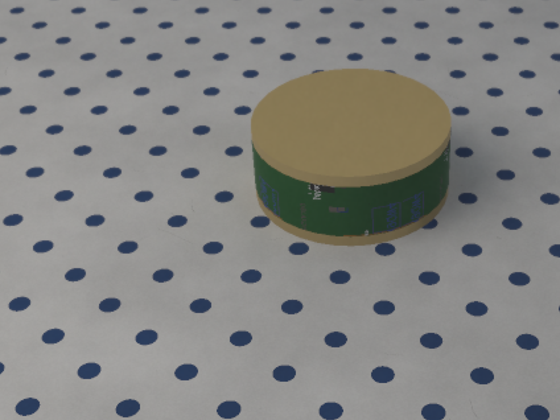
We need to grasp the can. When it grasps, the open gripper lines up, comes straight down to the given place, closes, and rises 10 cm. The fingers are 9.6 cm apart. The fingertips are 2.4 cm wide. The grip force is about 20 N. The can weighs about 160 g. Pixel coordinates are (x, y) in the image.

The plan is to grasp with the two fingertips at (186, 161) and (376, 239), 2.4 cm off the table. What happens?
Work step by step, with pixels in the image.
Way in: clear.
The fingers overlap it by 1.1 cm from their tips.
They only catch its edge, so the first finger pushes it aside.
Answer: A finger catches its edge, and pushes it aside.
